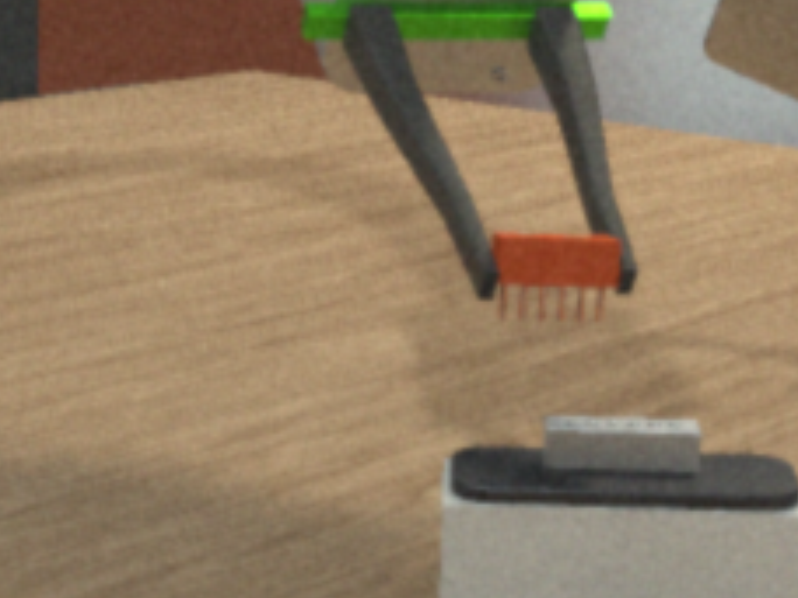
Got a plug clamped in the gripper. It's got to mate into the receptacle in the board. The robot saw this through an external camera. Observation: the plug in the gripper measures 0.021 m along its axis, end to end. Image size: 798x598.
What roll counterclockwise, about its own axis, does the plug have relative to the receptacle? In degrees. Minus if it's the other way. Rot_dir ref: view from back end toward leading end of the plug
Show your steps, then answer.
Across its leading end, its midline runs from [499, 319] to [601, 322]
Matched to the receptacle, that would run from [496, 316] to [604, 324]
So it's rolled about 18° counterclockwise
Answer: 18
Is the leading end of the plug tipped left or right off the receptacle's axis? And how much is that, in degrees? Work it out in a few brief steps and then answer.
Leading end at [550, 320]
20 mm back along its center line: [557, 240]
If it were straight, that would be at [553, 241]
The difference has a component of 3.2 px right
At about 4.09 px/mm, that's 3.2 / 4.09 = 0.8 mm
Its back end leans asin(0.8 / 20) = 2° that way, so its leading end points left
Answer: left, 2 degrees
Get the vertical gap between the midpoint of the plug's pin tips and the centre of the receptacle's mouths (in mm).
22.9 mm
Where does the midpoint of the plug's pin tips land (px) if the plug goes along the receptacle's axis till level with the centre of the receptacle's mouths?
[546, 410]
